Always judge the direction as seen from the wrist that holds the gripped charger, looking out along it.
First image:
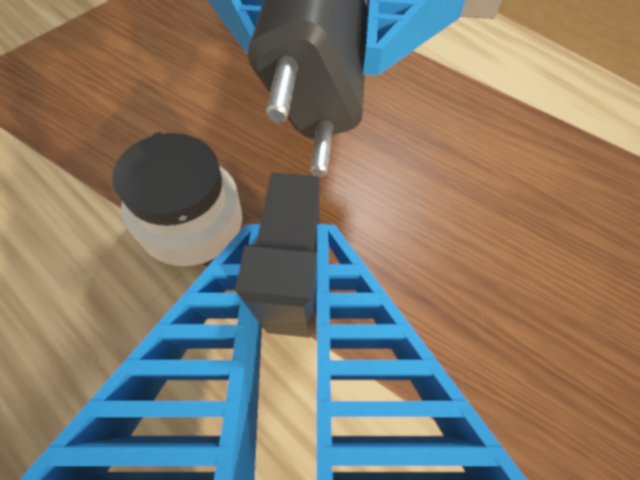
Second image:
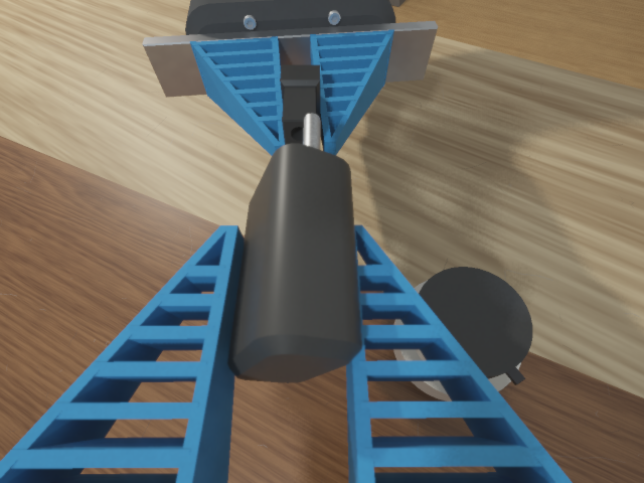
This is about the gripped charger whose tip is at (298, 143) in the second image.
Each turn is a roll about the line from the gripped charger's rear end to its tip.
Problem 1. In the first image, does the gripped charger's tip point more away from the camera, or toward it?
toward

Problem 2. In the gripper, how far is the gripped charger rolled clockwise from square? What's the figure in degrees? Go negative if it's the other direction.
26
